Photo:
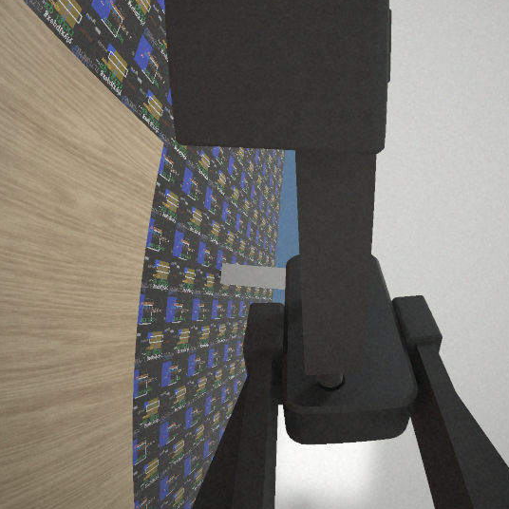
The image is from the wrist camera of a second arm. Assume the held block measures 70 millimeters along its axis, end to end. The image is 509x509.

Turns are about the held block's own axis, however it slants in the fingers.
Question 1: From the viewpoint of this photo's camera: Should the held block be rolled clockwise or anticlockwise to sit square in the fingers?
clockwise
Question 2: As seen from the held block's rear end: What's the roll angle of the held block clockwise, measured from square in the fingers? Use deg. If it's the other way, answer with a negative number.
-13.9
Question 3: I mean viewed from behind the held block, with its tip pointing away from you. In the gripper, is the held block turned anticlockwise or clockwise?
anticlockwise
